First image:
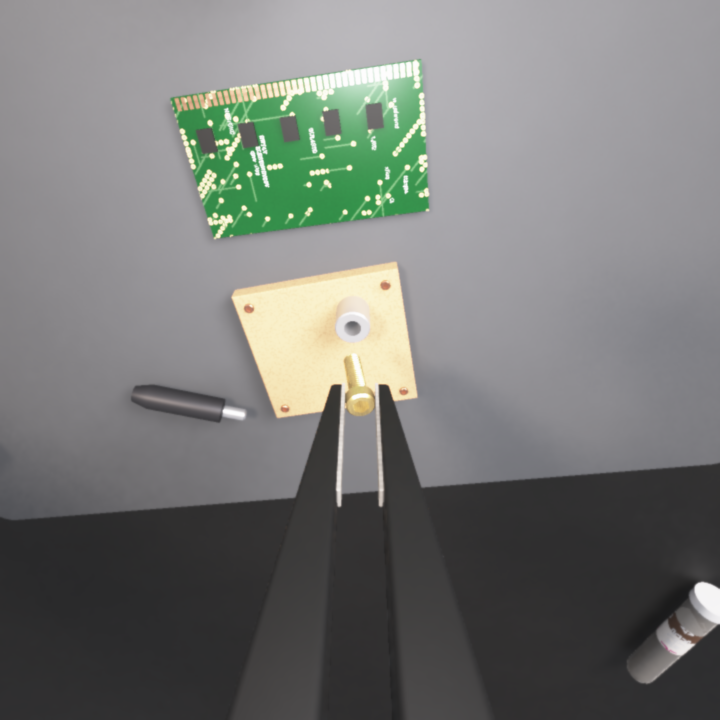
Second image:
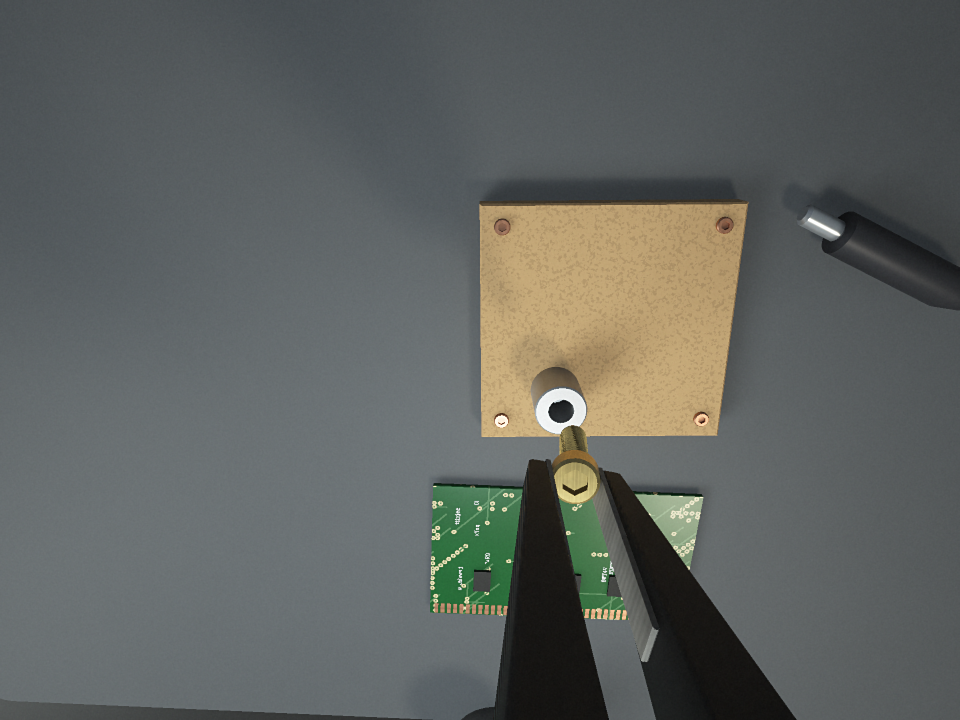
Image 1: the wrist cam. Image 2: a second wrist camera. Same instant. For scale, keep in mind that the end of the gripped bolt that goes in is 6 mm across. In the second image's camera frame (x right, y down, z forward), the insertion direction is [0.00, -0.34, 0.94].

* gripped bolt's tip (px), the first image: (351, 360)
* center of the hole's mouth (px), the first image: (352, 328)
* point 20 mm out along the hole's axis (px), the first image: (351, 358)
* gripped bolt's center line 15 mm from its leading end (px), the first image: (357, 389)
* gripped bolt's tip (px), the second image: (572, 437)
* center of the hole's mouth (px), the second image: (561, 411)
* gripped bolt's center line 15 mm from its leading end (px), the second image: (574, 464)
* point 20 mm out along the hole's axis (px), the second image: (572, 449)
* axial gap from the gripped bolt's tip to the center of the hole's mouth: 18.0 mm
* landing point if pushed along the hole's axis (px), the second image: (563, 404)
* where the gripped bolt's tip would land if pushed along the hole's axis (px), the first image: (352, 333)
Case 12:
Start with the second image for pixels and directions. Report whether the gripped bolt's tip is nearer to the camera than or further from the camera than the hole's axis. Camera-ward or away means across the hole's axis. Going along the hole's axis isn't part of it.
nearer
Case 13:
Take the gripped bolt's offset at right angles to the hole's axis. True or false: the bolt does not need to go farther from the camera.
False
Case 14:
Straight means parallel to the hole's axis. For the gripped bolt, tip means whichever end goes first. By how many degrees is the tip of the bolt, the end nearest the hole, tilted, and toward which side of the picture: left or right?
5° to the right
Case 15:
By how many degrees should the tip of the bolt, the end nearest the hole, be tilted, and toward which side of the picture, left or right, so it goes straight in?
5° to the left
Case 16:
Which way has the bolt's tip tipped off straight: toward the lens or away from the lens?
Away from the lens, by 7°.
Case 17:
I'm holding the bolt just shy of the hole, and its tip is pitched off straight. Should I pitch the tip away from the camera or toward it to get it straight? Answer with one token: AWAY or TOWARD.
TOWARD
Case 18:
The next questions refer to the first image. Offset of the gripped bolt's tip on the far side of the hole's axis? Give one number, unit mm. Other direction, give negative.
2.0
